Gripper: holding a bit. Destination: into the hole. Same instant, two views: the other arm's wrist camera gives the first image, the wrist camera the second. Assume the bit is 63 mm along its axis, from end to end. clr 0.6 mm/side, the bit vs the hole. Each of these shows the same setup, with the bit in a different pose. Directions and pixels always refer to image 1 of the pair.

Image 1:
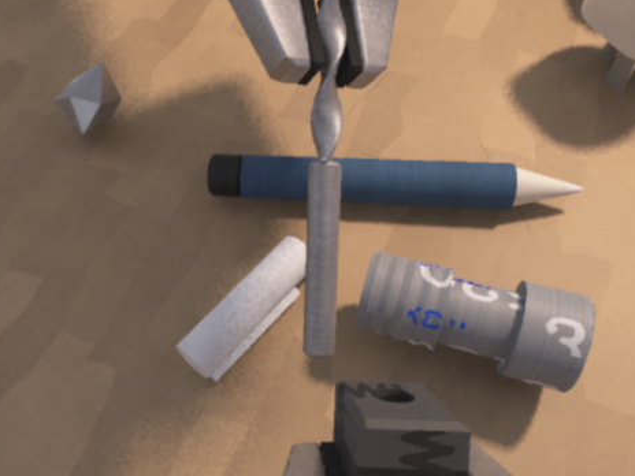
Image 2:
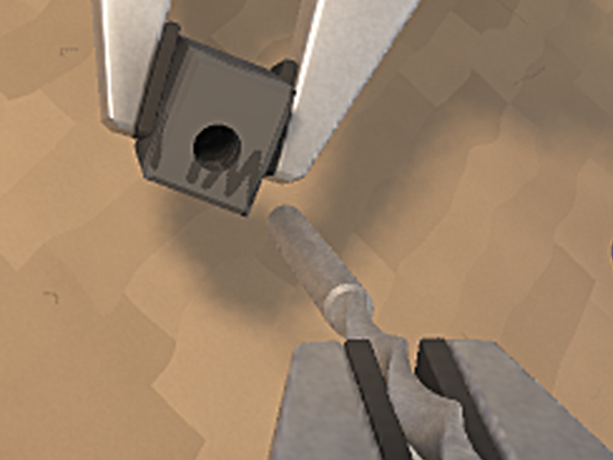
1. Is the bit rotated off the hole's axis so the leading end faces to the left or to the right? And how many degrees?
0°

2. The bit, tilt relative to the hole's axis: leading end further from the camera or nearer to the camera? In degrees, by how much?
further, 1°
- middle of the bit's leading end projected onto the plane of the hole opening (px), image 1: (317, 382)
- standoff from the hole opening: 4 mm

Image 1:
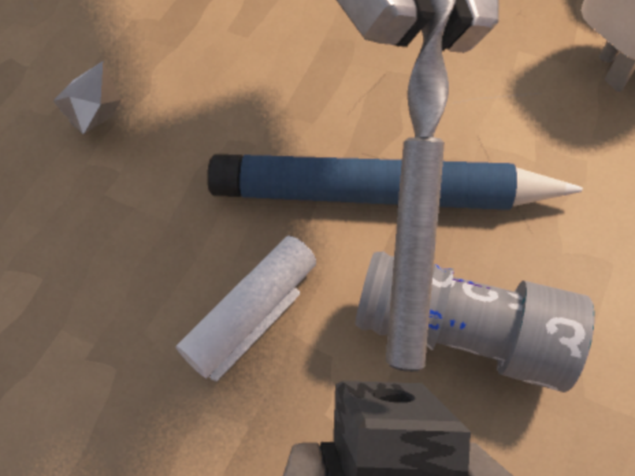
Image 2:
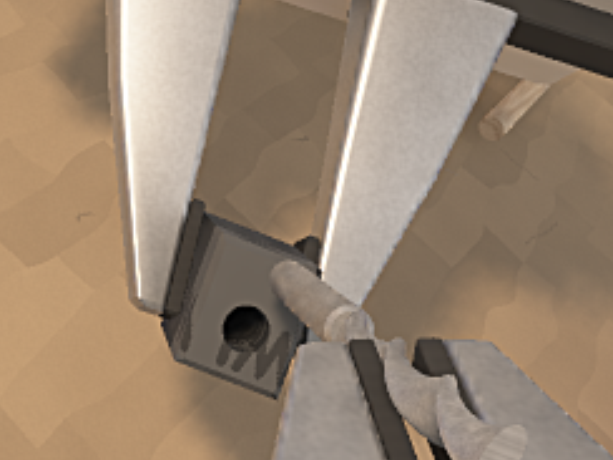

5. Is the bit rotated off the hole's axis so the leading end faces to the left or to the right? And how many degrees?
left, 2°

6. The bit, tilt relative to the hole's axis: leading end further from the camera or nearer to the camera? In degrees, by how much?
further, 2°
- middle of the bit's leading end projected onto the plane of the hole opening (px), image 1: (402, 417)
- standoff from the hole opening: 7 mm

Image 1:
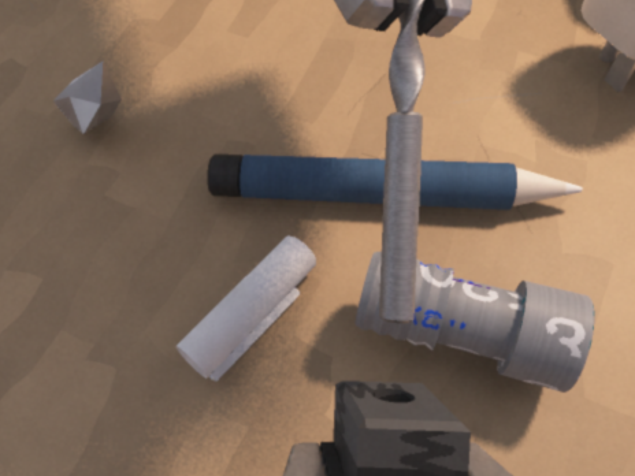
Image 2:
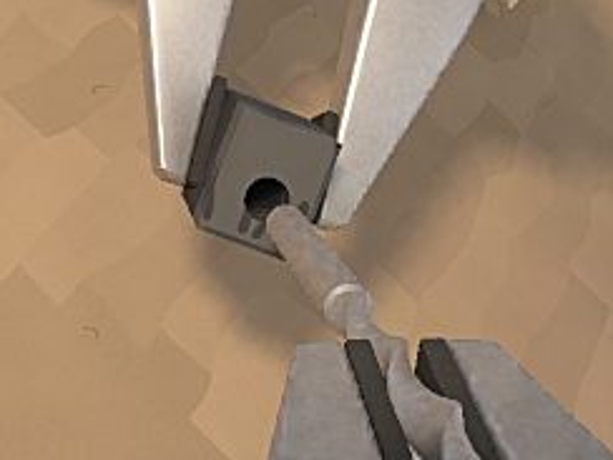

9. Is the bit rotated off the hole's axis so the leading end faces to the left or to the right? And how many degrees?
0°

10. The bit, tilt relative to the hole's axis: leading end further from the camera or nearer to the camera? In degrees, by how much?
0°
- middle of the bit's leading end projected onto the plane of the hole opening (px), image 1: (392, 395)
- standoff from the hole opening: 11 mm

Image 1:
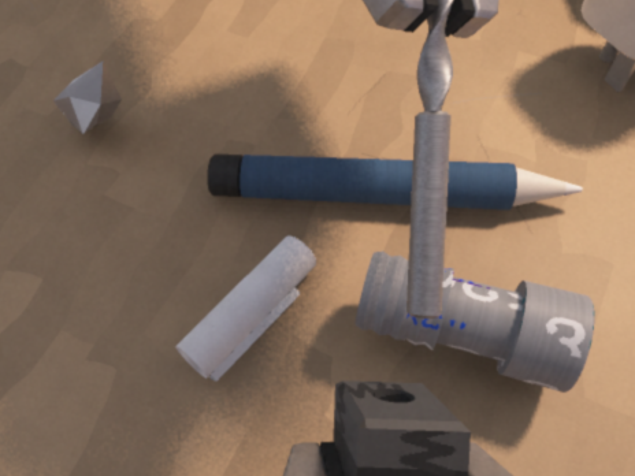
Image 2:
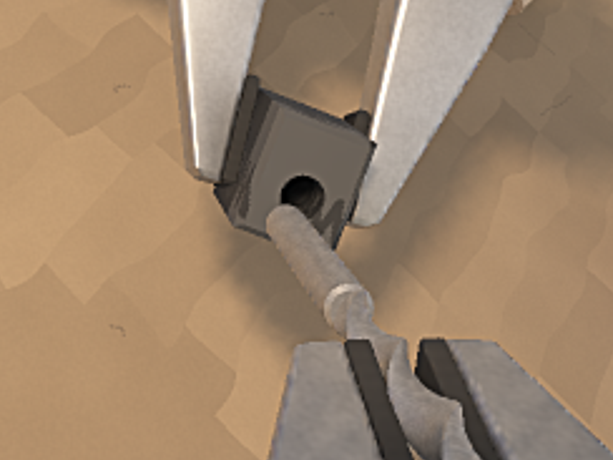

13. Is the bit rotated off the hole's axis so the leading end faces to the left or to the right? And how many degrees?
0°

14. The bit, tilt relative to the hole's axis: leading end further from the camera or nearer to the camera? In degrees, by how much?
0°
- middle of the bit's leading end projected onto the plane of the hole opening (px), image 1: (420, 392)
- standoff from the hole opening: 11 mm

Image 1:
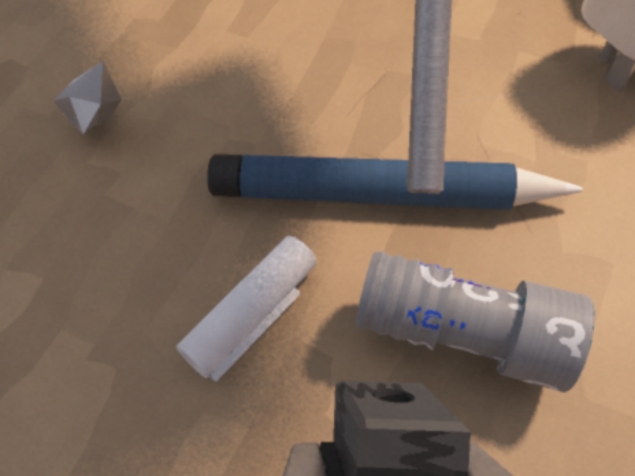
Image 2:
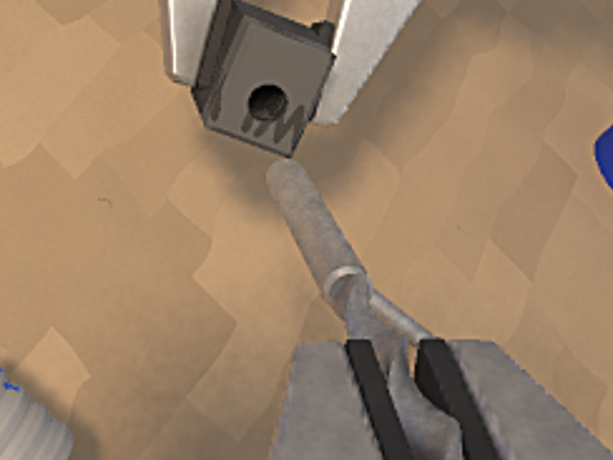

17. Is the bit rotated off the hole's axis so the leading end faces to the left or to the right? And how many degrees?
0°

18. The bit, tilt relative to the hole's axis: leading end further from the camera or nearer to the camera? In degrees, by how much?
0°
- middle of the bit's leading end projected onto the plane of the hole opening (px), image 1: (415, 393)
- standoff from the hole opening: 29 mm

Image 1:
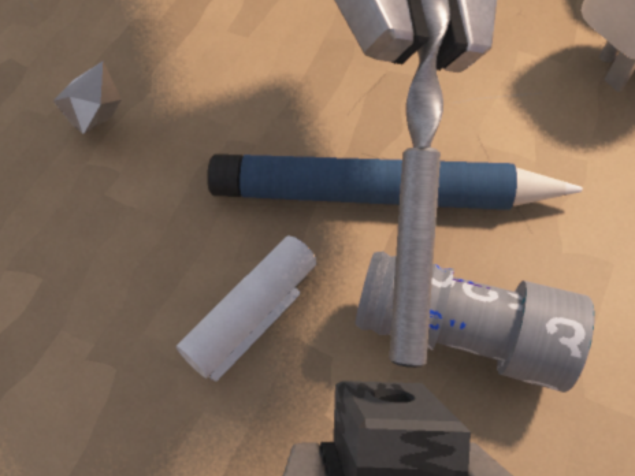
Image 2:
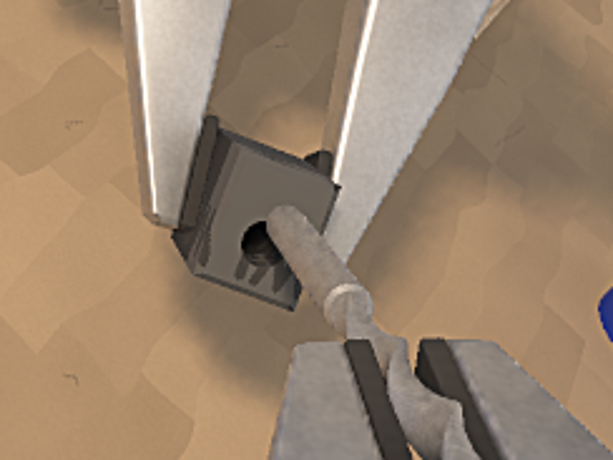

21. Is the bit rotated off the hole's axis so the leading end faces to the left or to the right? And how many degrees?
left, 1°

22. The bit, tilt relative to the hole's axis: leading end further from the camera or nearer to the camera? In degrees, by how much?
nearer, 3°
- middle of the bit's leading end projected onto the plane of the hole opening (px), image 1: (405, 406)
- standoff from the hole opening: 6 mm
